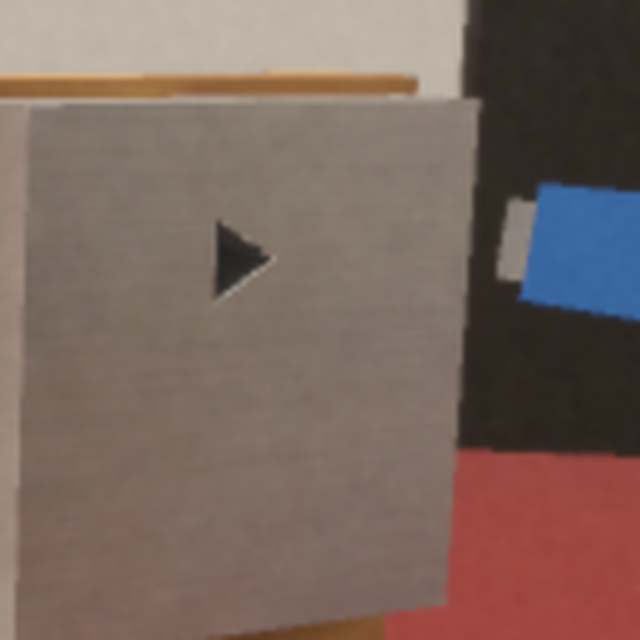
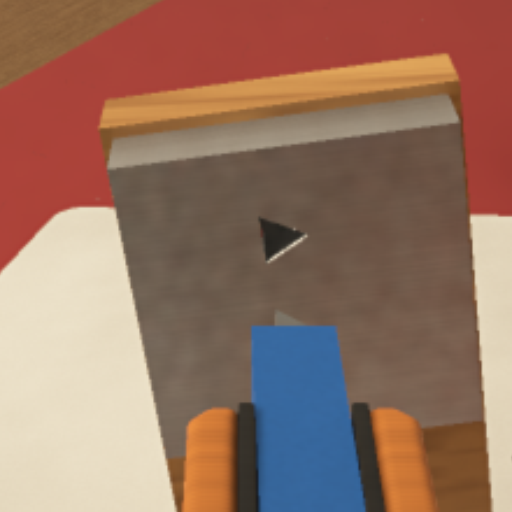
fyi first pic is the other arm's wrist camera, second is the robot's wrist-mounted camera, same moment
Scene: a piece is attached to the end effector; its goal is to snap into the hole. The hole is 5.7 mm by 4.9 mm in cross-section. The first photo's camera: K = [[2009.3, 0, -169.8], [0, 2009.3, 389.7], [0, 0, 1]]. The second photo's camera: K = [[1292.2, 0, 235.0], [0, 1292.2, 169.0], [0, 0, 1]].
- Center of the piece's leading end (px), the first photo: (518, 240)
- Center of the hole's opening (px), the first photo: (236, 260)
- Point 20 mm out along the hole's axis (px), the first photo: (428, 297)
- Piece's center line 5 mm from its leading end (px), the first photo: (582, 249)
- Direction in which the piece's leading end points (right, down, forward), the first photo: [-0.42, -0.16, 0.89]
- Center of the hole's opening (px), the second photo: (277, 238)
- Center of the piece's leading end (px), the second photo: (290, 330)
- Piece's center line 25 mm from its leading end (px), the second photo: (307, 505)
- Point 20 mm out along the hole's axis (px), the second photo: (284, 333)
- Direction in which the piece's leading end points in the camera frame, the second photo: [-0.01, -0.40, 0.92]
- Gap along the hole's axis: 26.4 mm
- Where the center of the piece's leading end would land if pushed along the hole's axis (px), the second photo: (279, 204)
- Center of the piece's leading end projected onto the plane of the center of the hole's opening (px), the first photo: (248, 201)
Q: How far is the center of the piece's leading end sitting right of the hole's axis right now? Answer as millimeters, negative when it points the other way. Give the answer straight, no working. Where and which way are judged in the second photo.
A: 0.6
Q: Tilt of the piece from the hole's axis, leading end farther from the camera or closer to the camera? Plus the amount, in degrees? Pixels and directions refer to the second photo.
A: Farther, 1°
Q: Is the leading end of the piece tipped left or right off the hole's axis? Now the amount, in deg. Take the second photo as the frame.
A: 0°
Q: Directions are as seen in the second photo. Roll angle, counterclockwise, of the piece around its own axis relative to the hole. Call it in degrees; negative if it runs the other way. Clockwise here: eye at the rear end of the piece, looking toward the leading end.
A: -8
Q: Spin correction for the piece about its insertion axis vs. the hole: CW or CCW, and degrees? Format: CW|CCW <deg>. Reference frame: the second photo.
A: CCW 8
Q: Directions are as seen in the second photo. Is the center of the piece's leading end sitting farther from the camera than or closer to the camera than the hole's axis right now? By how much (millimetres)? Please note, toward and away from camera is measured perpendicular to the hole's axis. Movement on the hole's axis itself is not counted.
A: Closer, 4.2 mm
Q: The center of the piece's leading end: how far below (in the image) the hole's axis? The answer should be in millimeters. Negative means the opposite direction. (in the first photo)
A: -4.3
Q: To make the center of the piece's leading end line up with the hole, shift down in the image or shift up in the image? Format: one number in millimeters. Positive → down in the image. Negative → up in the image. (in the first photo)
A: 4.3
